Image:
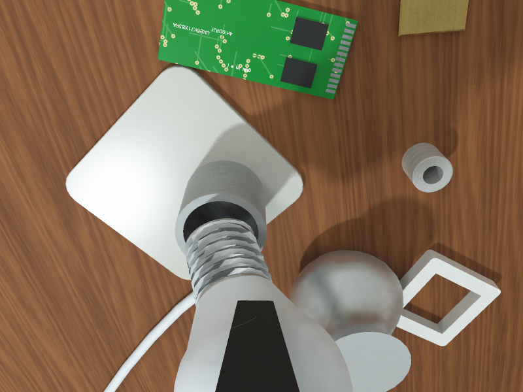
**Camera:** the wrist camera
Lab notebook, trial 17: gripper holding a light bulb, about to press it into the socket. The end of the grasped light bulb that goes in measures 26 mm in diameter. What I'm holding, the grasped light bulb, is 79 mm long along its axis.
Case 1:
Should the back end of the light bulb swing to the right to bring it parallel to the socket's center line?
no

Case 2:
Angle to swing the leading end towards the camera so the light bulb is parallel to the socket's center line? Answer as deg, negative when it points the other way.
-12

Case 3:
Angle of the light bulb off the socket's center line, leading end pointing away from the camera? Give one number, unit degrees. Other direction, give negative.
-12
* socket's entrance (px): (220, 233)
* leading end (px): (219, 242)
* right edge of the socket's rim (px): (258, 237)
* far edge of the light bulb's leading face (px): (215, 264)
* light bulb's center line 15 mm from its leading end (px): (229, 275)
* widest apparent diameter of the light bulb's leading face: 66 px
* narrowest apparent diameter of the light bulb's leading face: 43 px
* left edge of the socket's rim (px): (183, 230)
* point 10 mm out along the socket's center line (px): (219, 249)
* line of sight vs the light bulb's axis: 49°
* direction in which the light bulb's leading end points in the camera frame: [-0.28, -0.65, 0.70]
